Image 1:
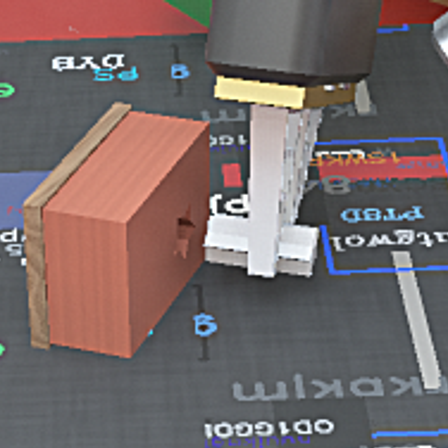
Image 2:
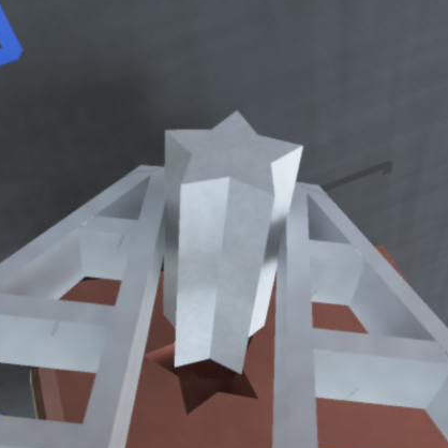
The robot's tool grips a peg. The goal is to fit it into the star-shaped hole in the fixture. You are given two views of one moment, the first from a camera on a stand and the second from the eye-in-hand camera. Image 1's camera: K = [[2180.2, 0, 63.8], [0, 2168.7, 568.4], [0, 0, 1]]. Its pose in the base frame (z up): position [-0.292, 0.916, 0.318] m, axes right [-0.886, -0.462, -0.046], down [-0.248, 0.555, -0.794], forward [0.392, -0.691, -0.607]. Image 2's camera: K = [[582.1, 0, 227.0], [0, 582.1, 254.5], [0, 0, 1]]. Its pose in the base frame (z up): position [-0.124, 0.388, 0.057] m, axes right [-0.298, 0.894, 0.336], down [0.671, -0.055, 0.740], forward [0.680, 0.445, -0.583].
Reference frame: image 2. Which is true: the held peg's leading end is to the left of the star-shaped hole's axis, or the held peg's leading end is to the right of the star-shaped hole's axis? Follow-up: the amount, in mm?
0.7 mm left
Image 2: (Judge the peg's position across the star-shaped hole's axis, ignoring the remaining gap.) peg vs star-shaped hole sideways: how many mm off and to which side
0.7 mm, left
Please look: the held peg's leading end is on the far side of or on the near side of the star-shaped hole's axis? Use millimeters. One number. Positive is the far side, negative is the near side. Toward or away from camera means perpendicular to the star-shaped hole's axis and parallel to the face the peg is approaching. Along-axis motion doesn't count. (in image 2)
-0.5
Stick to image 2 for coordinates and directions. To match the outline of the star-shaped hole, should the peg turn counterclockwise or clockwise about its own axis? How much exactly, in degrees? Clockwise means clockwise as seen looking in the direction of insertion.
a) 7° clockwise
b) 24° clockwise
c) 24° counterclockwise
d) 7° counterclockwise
c
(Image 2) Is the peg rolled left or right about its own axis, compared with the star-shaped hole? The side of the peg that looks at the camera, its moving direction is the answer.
left
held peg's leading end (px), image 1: (209, 235)
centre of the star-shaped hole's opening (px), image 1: (184, 232)
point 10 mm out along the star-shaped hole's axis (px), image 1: (217, 238)
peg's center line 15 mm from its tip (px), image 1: (261, 242)
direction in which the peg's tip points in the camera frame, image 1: [-0.96, -0.17, 0.20]
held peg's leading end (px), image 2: (212, 333)
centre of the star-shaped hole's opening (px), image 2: (206, 361)
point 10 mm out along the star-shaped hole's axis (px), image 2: (222, 320)
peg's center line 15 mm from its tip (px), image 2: (220, 256)
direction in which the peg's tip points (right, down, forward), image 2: [-0.09, 0.69, 0.72]
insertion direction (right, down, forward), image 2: [-0.23, 0.66, 0.71]
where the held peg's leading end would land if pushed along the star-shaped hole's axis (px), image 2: (201, 362)
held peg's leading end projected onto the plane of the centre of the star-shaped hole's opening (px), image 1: (185, 231)
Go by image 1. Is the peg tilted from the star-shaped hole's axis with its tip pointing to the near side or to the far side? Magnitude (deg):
9° to the near side
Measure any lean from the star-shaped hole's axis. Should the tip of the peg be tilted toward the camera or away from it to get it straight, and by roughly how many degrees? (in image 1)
Away from the camera, 9°
